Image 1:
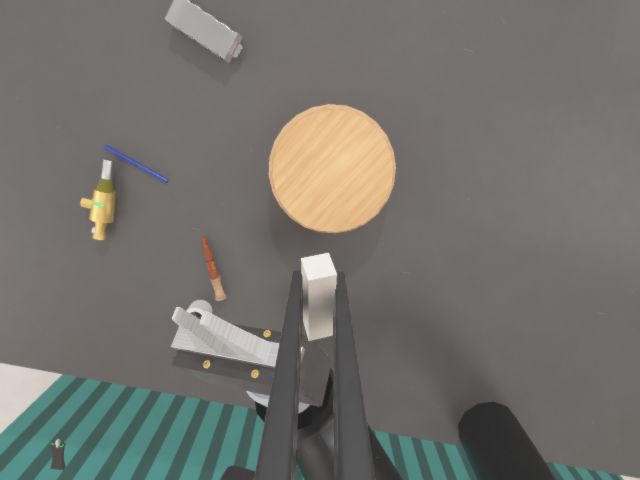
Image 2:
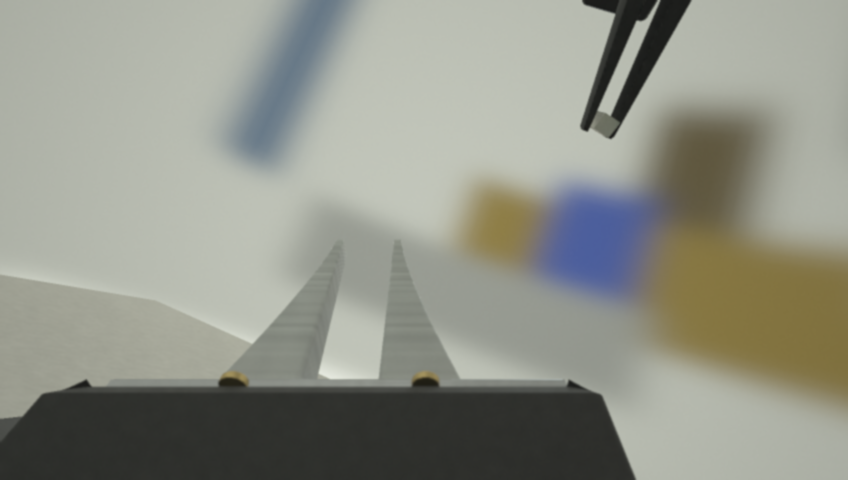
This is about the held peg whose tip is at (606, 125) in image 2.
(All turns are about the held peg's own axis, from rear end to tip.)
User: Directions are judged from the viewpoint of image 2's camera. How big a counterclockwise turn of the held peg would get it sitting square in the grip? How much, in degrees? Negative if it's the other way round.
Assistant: 16
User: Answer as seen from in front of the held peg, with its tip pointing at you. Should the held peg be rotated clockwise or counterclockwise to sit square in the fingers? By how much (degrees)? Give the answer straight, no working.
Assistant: 16° counterclockwise
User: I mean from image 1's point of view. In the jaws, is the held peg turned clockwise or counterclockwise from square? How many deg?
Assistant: 16° counterclockwise
